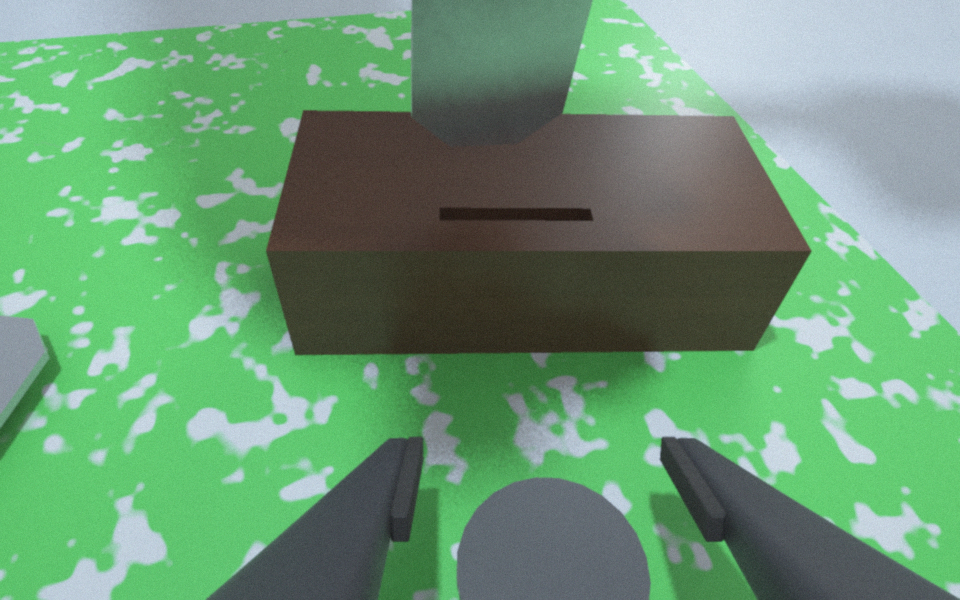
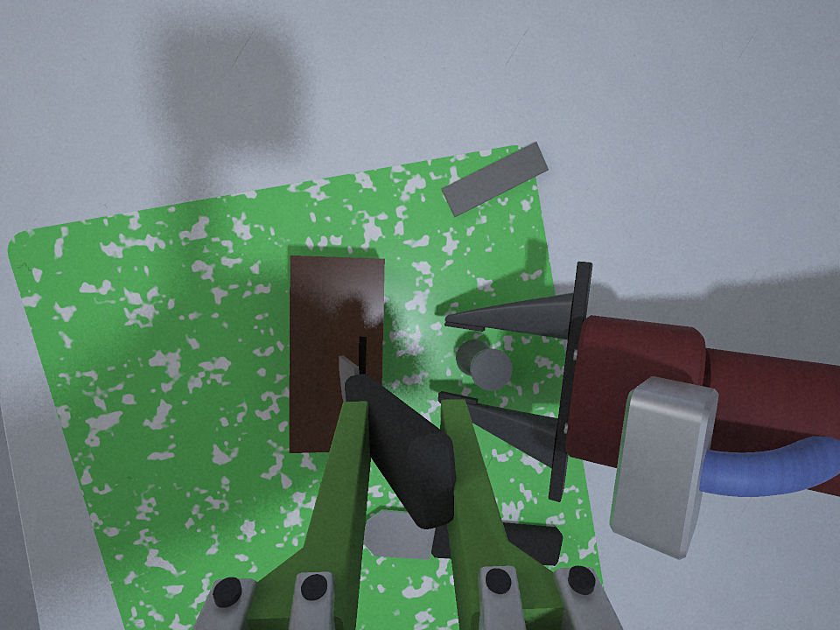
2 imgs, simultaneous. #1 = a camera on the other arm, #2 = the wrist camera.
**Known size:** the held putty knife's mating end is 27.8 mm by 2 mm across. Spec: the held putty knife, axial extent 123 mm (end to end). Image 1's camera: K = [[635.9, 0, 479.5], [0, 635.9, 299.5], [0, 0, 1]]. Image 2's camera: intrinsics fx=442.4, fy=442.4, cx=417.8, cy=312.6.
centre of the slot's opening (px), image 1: (516, 214)
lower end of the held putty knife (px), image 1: (483, 143)
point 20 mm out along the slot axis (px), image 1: (526, 122)
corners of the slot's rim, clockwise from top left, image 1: (439, 207), (590, 208), (593, 220), (439, 220)
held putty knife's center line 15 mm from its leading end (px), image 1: (492, 79)
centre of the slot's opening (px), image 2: (362, 365)
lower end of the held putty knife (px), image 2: (341, 381)
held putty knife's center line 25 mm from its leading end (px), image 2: (351, 392)
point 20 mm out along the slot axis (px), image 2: (363, 373)
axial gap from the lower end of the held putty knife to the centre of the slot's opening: 8.9 mm
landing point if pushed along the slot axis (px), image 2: (341, 377)
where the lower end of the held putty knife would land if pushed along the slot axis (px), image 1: (481, 181)
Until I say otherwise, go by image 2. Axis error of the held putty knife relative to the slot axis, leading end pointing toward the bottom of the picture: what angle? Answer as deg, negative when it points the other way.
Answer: 2
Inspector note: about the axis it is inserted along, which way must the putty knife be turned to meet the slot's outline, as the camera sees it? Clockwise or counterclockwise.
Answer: clockwise
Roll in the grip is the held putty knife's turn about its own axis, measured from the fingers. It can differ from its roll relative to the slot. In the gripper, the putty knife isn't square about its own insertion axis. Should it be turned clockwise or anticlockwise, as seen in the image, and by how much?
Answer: clockwise, 5°
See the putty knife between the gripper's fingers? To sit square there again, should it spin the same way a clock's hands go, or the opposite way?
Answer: It should spin the same way as a clock's hands, by 5°.
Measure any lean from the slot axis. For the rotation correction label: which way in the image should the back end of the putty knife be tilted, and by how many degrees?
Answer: Left, 11°
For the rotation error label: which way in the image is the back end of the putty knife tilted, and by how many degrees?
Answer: Right, 11°
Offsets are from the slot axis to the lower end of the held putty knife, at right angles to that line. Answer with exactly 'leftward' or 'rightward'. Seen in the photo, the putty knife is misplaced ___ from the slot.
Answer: leftward
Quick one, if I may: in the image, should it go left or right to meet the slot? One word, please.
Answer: right
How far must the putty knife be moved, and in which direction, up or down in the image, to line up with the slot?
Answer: 5.9 mm up
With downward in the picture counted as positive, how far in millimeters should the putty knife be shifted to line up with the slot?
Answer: -5.9 mm
